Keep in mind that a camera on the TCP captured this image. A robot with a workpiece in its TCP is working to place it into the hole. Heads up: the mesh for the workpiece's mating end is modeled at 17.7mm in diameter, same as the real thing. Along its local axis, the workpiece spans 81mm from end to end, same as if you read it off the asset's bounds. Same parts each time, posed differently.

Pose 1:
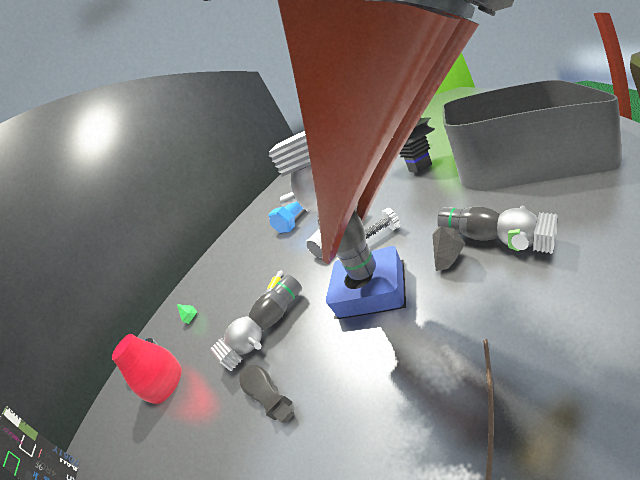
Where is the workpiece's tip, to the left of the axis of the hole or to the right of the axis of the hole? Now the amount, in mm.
right, 4 mm

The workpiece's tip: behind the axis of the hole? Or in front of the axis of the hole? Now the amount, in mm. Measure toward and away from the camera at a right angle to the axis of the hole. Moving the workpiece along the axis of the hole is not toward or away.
in front, 6 mm

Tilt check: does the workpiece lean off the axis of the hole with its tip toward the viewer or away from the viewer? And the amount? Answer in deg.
away, 2°

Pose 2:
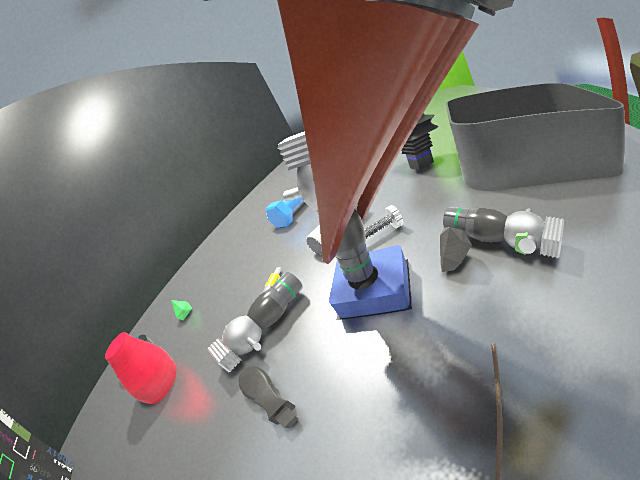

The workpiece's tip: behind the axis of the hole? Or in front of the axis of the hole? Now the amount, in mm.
in front, 2 mm

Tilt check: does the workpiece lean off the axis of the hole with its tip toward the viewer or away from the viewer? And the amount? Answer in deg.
toward, 2°

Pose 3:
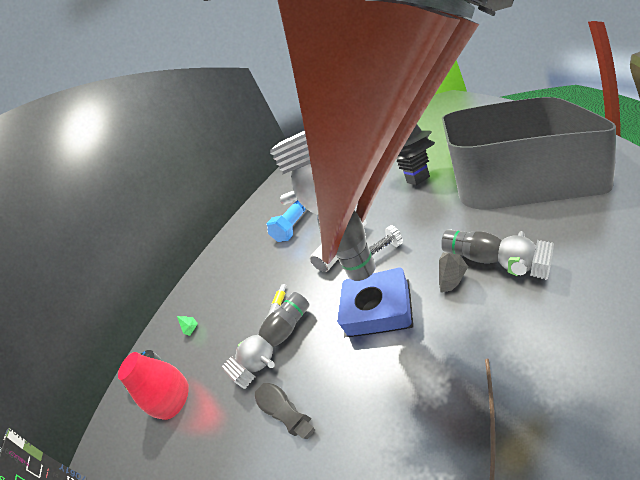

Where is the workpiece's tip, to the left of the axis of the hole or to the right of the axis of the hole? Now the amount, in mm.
right, 4 mm

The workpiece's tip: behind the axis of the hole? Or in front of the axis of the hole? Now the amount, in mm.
in front, 2 mm

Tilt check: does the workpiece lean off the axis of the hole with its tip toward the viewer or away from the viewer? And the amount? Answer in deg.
toward, 3°

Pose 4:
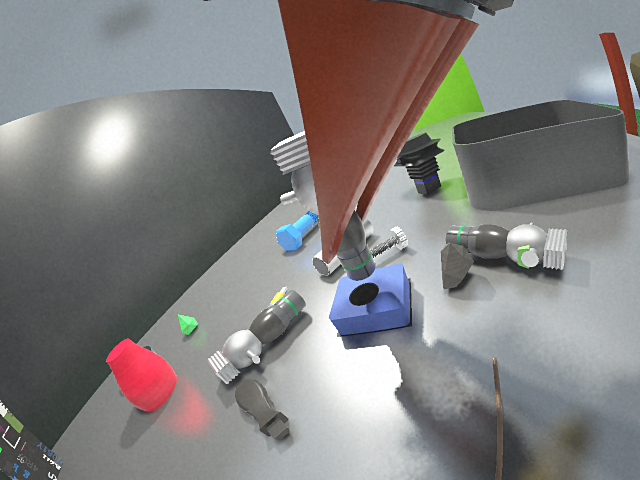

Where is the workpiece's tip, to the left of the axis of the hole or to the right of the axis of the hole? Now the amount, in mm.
right, 5 mm

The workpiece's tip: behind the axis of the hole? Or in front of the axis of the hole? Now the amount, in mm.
behind, 2 mm

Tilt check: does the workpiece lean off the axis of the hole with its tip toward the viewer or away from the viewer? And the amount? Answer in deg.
away, 7°

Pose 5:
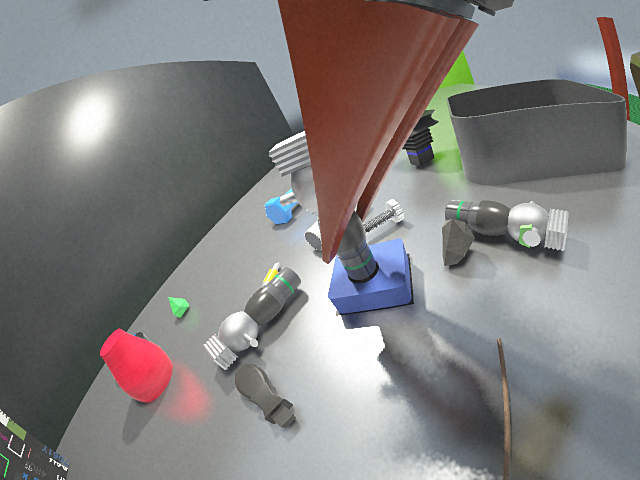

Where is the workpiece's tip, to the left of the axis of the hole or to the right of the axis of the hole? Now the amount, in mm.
0 mm

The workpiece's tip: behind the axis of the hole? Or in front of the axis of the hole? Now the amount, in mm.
0 mm

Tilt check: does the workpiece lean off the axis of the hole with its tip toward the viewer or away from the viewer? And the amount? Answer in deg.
0°

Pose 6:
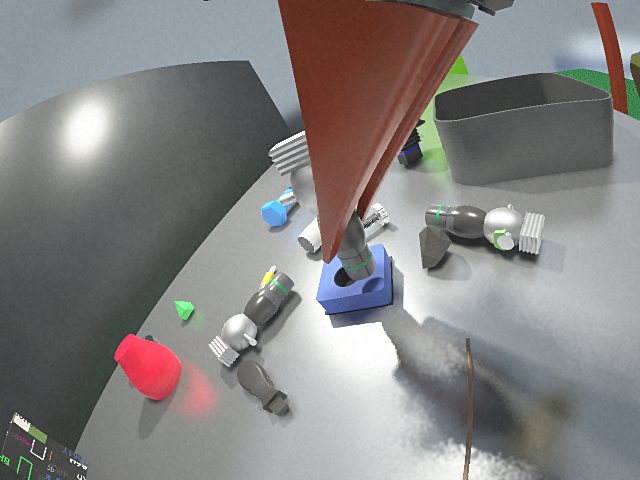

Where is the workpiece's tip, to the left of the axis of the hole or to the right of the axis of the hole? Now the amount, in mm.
right, 9 mm

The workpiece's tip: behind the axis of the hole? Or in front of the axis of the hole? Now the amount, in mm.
in front, 13 mm

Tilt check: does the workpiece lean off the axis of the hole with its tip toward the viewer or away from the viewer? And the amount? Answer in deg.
toward, 3°

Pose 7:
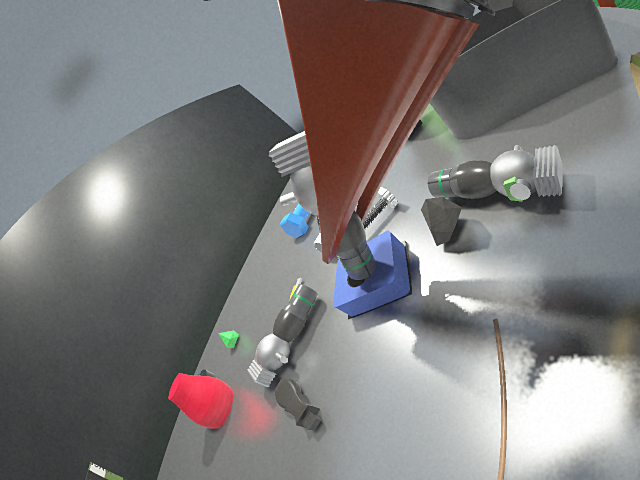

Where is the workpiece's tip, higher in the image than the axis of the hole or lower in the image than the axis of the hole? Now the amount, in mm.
higher, 3 mm

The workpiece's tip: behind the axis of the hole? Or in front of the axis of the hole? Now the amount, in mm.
in front, 4 mm

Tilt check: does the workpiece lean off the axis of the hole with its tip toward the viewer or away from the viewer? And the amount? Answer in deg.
away, 9°

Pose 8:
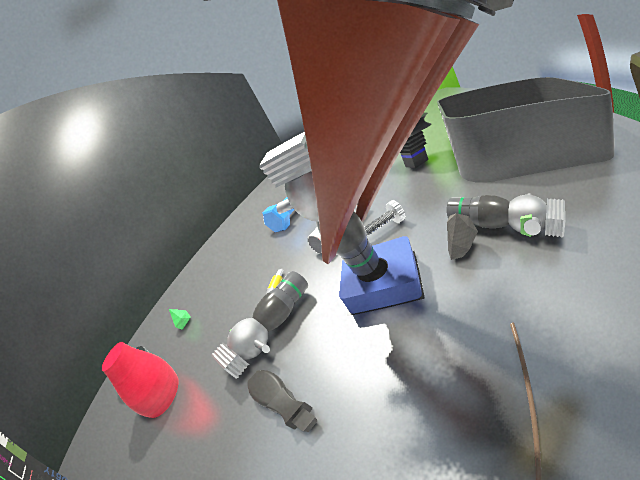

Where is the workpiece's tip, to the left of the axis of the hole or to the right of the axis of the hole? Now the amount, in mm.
left, 2 mm

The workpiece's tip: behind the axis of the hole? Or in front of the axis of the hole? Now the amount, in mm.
behind, 3 mm

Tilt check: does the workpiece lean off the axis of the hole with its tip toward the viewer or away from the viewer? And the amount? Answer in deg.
away, 7°
